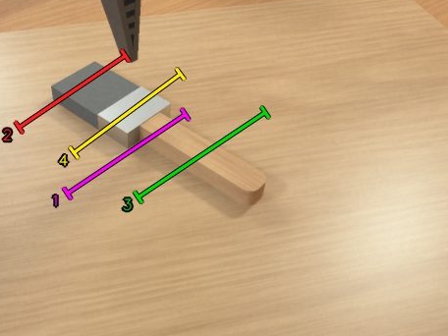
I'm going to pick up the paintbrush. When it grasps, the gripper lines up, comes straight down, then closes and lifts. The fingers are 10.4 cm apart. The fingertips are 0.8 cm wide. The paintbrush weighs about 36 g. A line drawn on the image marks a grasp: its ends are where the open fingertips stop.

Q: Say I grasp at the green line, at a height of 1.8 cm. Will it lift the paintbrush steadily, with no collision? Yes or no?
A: No
